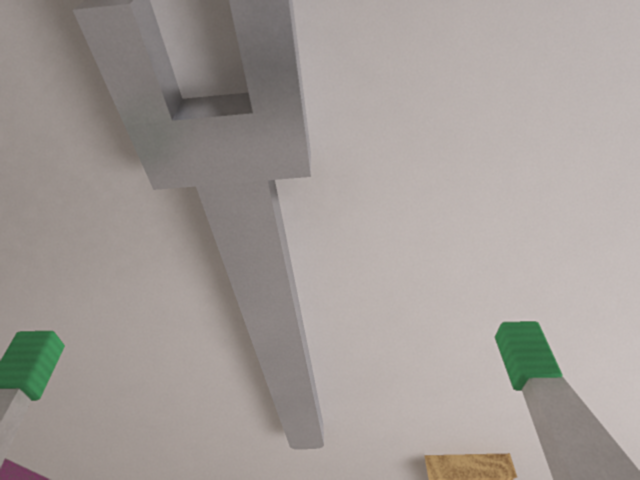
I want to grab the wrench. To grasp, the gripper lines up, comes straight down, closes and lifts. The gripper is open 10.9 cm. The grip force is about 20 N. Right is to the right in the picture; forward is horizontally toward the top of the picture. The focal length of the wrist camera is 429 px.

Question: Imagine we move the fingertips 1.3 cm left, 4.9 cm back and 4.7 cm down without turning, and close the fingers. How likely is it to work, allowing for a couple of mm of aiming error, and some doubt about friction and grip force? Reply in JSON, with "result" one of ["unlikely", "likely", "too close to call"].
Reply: {"result": "too close to call"}

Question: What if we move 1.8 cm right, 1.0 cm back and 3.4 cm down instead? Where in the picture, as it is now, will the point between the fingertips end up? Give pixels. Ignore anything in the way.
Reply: (343, 261)
